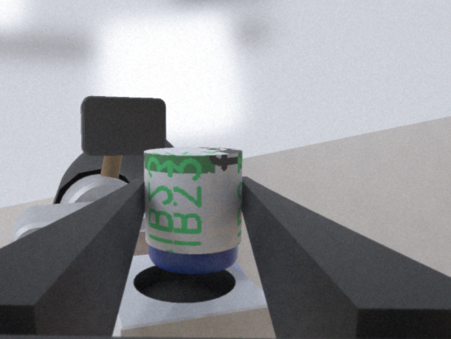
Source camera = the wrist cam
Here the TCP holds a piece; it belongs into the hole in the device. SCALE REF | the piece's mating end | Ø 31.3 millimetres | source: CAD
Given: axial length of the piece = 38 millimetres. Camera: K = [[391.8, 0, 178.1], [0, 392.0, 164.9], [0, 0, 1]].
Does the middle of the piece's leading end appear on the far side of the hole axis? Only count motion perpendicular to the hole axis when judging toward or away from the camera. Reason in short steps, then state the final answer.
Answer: Leading end at (193, 257), hole at (184, 279)
Gap along the axis ≈ 5.6 mm
Pushed straight in, it lands at (193, 272)
Its miss has a component of 6.9 px to the far side
Scale that way ≈ 1.14 px/mm
Offset = 6.9 / 1.14 = 6.1 mm
Answer: yes
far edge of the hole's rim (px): (184, 261)
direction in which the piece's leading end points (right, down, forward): [0.01, 0.99, 0.12]
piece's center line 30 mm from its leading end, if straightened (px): (193, 173)
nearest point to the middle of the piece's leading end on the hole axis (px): (184, 263)
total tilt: 0 degrees
